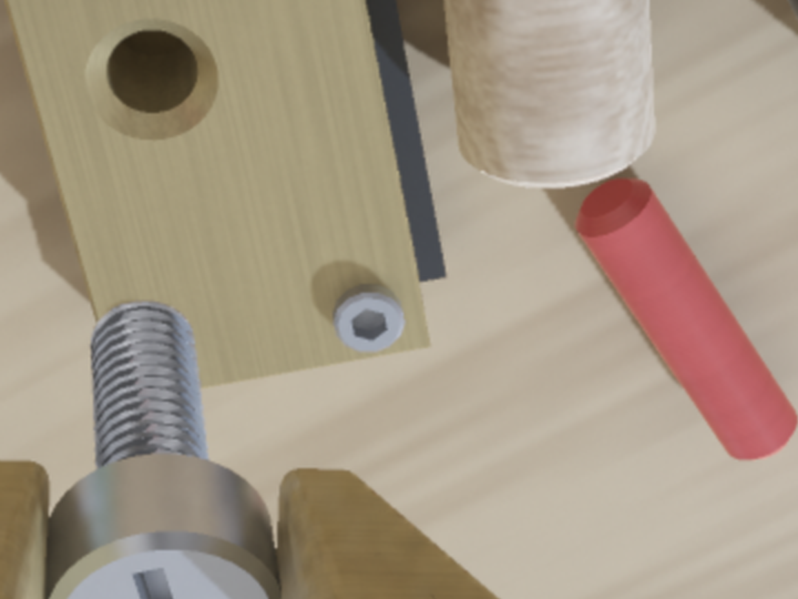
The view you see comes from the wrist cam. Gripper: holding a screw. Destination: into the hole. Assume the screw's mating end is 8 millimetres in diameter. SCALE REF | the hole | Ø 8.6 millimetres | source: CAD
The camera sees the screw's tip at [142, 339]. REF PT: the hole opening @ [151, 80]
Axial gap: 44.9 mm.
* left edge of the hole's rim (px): [105, 78]
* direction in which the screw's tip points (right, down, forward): [-0.06, -0.59, 0.80]
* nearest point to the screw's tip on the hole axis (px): [141, 340]
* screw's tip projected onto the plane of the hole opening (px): [152, 79]
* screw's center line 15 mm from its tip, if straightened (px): [137, 457]
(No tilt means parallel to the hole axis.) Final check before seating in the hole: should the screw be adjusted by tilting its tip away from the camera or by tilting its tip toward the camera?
It should be adjusted by tilting its tip 6.1° away from the camera.
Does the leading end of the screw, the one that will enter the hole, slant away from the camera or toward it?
toward
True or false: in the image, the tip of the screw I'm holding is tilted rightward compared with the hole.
False
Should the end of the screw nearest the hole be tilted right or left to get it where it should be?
right
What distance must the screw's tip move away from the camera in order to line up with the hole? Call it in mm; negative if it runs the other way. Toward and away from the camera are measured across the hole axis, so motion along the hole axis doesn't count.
+0.1
